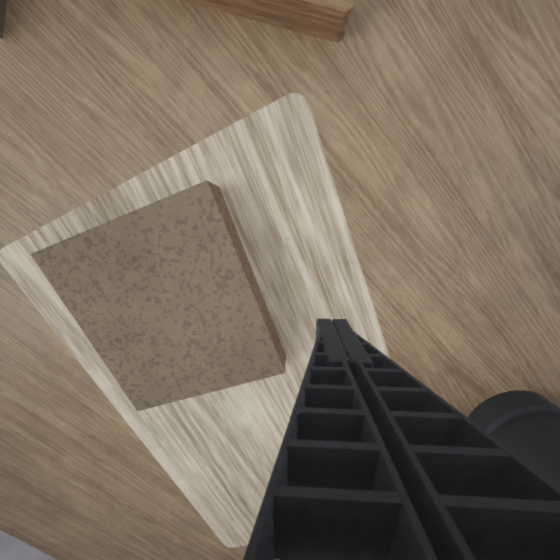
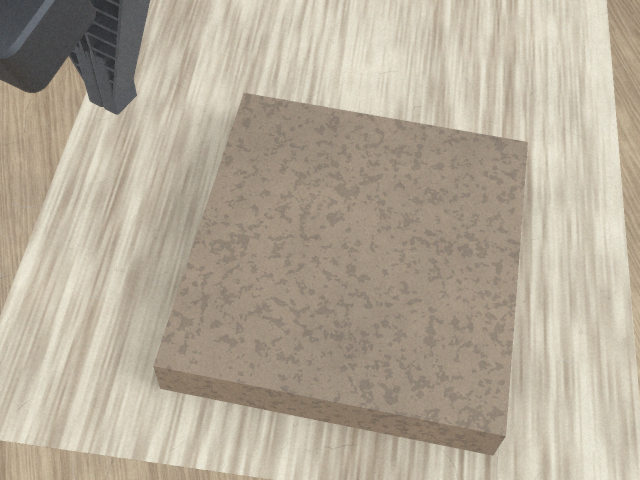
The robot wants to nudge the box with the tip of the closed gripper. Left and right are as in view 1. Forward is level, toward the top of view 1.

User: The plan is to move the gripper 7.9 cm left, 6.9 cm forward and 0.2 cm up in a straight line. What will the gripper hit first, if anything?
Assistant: Nothing
